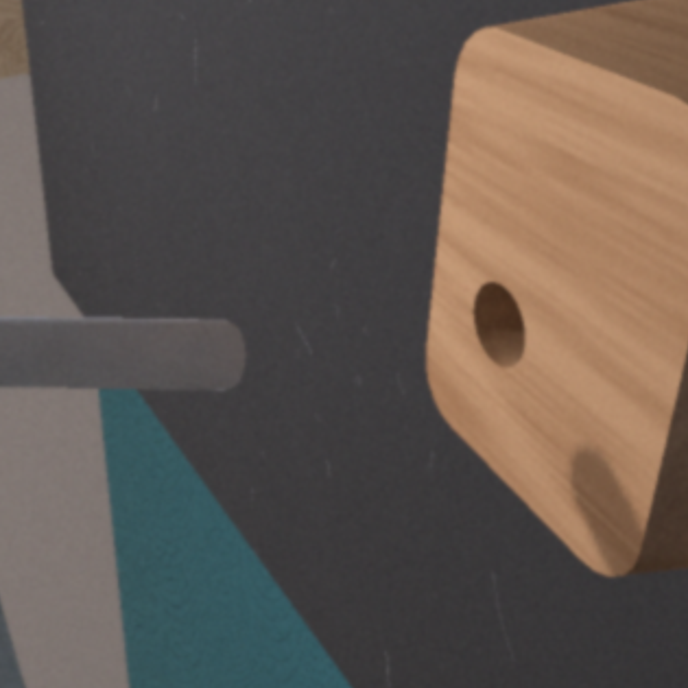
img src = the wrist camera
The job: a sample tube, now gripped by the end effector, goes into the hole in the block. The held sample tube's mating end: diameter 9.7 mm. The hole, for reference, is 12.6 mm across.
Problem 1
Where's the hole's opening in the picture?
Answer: (498, 324)
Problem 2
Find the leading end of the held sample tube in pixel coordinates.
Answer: (229, 355)
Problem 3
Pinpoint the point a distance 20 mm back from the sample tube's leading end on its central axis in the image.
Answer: (84, 353)
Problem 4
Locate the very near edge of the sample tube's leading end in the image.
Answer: (245, 353)
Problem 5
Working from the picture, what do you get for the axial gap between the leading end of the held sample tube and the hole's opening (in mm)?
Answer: 40.6
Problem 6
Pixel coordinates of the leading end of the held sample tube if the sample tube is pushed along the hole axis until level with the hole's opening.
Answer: (551, 308)
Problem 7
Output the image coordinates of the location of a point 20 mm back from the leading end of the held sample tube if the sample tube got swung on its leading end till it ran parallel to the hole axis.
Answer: (81, 376)
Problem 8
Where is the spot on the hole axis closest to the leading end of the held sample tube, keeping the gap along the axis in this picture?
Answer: (205, 366)
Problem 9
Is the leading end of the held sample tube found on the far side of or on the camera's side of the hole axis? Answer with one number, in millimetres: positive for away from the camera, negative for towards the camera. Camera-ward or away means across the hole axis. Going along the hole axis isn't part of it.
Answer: -13.0
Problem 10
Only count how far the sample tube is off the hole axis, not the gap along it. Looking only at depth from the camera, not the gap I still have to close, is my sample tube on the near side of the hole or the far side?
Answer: It's on the near side.
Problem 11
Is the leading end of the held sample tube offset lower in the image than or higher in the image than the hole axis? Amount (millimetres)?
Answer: 1.1 mm higher
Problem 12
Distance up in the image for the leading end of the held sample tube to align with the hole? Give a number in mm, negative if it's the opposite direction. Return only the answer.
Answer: -1.1
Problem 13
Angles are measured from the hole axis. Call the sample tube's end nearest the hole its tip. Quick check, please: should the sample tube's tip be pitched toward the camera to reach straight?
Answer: Yes
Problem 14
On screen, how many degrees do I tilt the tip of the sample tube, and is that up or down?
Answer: 9°, up
